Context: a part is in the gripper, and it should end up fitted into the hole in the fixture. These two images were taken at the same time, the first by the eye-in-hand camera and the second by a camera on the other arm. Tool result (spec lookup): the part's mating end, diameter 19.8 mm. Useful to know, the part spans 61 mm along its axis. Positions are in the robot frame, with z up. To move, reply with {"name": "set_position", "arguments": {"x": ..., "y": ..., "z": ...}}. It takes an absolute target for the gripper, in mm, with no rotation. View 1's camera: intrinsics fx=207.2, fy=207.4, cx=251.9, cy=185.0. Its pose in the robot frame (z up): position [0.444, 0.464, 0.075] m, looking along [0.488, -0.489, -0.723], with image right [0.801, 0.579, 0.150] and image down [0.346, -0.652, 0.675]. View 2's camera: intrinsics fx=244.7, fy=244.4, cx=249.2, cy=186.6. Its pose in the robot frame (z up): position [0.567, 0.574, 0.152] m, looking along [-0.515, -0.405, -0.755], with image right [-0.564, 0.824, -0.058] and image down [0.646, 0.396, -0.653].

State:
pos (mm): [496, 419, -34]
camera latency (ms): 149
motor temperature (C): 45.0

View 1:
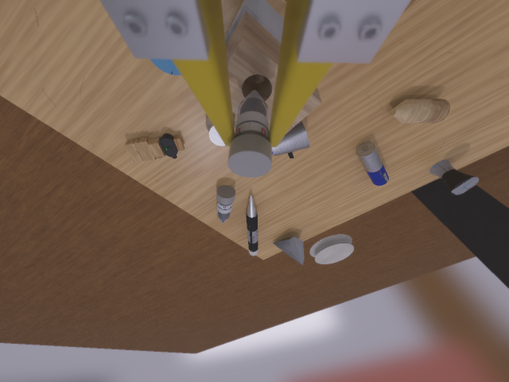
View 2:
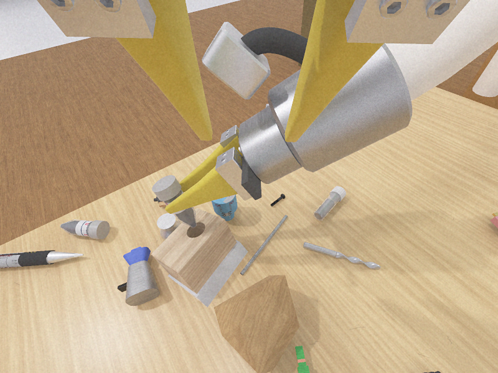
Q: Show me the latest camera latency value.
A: 149 ms
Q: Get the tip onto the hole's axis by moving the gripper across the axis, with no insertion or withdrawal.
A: {"name": "set_position", "arguments": {"x": 497, "y": 420, "z": -34}}
